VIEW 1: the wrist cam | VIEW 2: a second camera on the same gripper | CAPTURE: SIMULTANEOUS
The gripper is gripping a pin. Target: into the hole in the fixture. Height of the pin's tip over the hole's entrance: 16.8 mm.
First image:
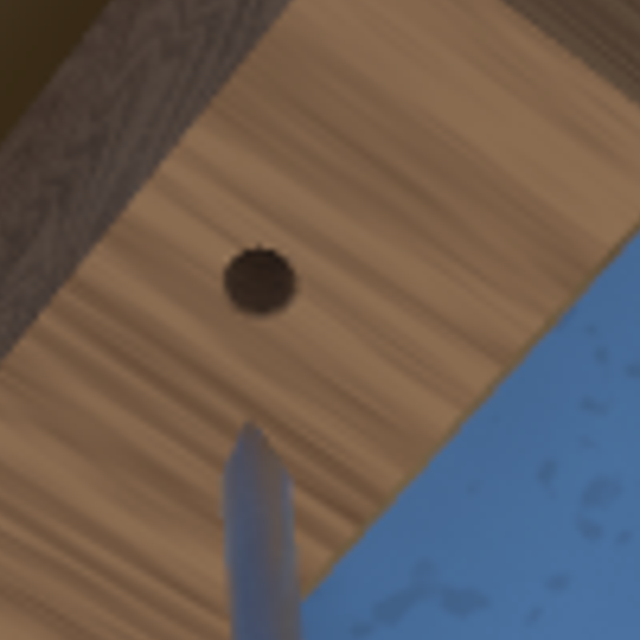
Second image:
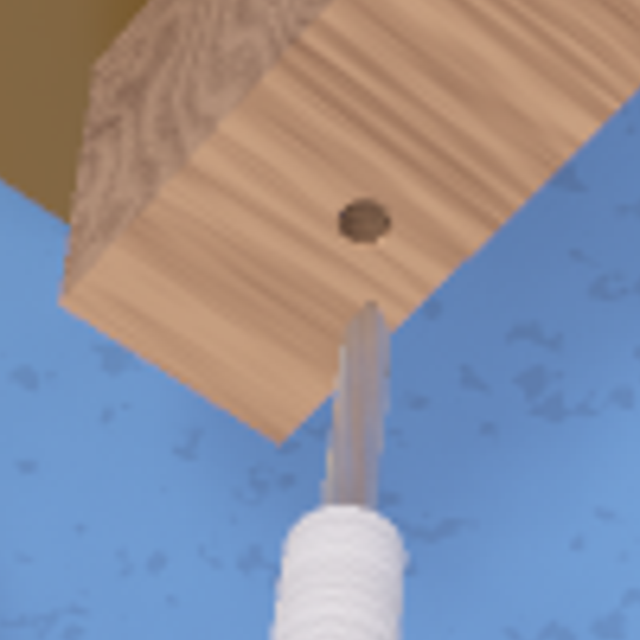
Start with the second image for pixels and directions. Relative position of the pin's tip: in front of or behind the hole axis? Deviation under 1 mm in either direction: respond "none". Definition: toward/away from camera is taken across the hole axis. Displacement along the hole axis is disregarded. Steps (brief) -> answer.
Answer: The second image: leading end at [370, 302], hole at [364, 224]
The first image: leading end at [250, 421], hole at [259, 282]
Let g be the gap along the axis, d the offset away from the second image's camera, and s the offset to the right in the second image
s ≈ 0.3 mm
In the second image it looks 7.4 mm out along the axis: 0.53 g + 0.85 d = 7.4
In the first image it looks 9.3 mm out along the axis: 0.46 g - 0.88 d + 0.13 s = 9.3
Solving: g = 16.8 mm, d = -1.8 mm
=> In front
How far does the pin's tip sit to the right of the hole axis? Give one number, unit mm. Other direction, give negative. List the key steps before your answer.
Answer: Leading end at [370, 302], hole at [364, 224]
Gap along the axis ≈ 16.8 mm
Pushed straight in, it lands at [366, 209]
Its miss has a component of 3.2 px to the right
Scale that way ≈ 9.91 px/mm
Offset = 3.2 / 9.91 = 0.3 mm
=> 0.3
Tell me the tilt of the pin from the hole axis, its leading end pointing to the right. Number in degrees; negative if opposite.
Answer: 4
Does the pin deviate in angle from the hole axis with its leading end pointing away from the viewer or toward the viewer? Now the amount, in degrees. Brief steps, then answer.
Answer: If it were straight, the pin would be seen about 34° from end-on
It's seen about 29° from end-on
Its rear end leans 34 - 29 = 5° toward the viewer, so its leading end points away from the viewer
=> Away, 5 deg
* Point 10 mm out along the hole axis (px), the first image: [255, 350]
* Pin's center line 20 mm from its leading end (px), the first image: [265, 604]
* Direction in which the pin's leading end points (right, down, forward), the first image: [-0.12, -0.67, 0.73]
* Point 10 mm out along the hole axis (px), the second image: [366, 278]
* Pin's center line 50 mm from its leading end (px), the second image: [338, 618]
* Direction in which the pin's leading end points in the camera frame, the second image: [0.02, -0.54, 0.84]
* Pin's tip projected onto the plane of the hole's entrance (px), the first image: [257, 304]
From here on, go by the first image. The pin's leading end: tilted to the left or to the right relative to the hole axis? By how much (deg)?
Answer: Left, 5 deg
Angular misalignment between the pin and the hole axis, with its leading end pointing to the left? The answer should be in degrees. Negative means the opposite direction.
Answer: 5
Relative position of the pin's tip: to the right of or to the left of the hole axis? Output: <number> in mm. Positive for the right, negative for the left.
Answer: -0.1
